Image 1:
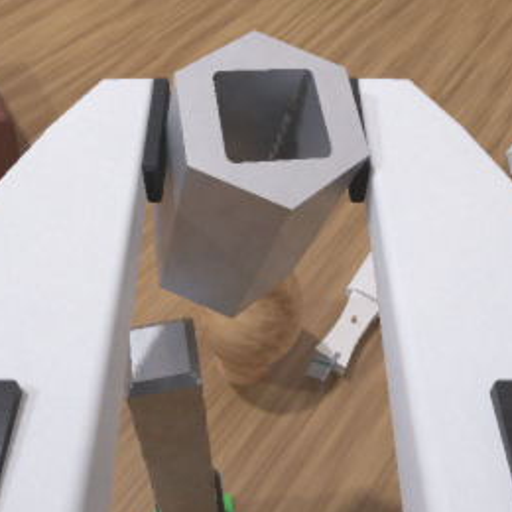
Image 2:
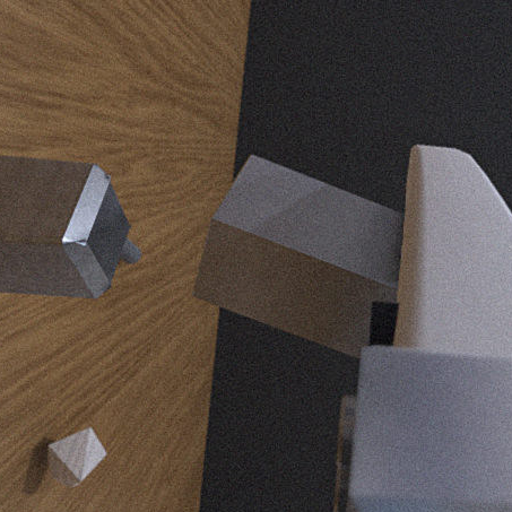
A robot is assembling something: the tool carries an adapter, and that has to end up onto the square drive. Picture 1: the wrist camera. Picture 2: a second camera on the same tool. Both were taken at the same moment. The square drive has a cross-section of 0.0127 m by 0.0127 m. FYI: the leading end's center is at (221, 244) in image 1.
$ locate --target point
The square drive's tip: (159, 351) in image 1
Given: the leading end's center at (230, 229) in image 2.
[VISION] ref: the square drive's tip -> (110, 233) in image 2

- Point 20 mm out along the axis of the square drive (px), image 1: (146, 285)
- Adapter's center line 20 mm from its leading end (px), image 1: (241, 192)
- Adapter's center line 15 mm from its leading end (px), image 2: (321, 264)
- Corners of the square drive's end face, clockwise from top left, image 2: (109, 174), (132, 226), (110, 290), (83, 242)
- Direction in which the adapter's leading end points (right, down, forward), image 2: [-0.93, -0.36, -0.07]
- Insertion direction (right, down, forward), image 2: [-0.99, -0.07, -0.09]
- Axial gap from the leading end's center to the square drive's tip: 1.11 cm
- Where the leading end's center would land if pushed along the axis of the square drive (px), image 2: (156, 223)
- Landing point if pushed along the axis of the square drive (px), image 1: (223, 280)

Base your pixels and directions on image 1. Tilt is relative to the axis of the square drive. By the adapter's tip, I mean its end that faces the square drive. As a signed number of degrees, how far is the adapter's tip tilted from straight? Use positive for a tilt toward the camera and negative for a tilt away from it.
-14°

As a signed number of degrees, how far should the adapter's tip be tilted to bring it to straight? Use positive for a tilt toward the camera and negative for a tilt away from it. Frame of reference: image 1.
+14°

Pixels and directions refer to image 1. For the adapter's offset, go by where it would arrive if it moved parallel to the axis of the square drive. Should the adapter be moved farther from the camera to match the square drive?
No

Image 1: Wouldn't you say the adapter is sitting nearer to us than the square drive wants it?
No

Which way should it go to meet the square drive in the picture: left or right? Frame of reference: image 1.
Left

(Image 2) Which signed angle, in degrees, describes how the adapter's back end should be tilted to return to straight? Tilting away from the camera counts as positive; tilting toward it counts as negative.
+2°

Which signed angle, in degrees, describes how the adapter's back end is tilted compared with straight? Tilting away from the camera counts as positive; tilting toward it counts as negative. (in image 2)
-2°

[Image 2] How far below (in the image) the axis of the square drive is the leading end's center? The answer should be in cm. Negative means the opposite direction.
-0.18

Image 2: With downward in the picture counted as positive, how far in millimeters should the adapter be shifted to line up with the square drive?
+1.8 mm
